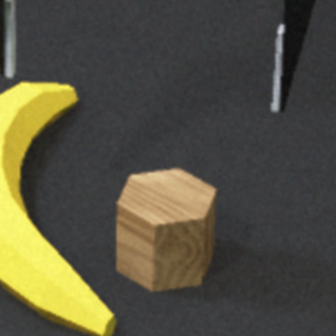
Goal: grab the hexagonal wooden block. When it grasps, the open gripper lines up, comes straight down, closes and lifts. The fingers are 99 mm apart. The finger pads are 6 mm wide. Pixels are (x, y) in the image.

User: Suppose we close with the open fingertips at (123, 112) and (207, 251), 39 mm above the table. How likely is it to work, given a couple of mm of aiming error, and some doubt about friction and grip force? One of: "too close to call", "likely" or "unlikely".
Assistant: unlikely
